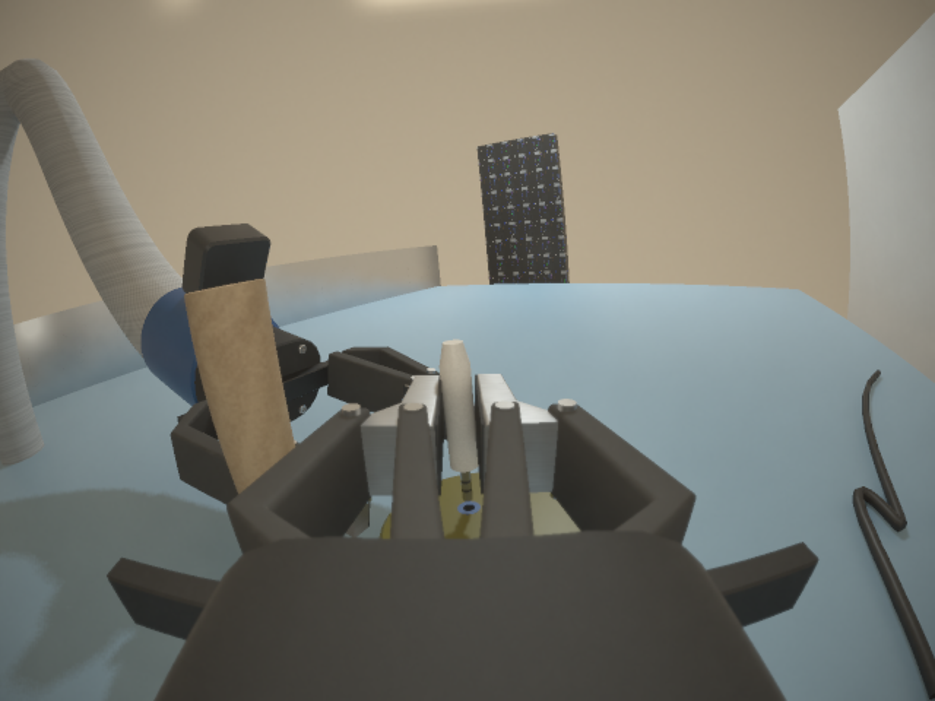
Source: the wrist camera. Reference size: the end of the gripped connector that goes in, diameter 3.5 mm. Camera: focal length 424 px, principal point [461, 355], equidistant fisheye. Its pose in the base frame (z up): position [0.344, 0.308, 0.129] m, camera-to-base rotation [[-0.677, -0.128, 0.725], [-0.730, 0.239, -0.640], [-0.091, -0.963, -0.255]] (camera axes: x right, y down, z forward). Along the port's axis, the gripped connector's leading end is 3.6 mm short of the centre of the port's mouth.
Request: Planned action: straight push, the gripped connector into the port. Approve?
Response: Yes. It's lined up and straight, so guide it straight in.

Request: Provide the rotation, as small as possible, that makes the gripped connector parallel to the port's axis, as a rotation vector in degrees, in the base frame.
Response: [0, 0, 0]

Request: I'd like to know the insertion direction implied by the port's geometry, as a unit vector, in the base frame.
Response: [0.00, 0.00, -1.00]

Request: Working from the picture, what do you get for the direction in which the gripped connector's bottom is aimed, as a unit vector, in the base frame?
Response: [0.00, 0.00, -1.00]

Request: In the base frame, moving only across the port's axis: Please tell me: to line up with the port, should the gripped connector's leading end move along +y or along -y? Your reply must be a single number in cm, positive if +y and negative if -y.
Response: 0.0
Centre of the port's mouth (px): [468, 507]
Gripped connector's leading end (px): [468, 499]
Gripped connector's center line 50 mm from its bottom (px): [454, 358]
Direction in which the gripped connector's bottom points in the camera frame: [0.09, 0.96, 0.26]
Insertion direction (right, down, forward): [0.09, 0.96, 0.26]
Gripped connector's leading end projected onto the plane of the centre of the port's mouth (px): [468, 508]
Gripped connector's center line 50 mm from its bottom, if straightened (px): [453, 358]
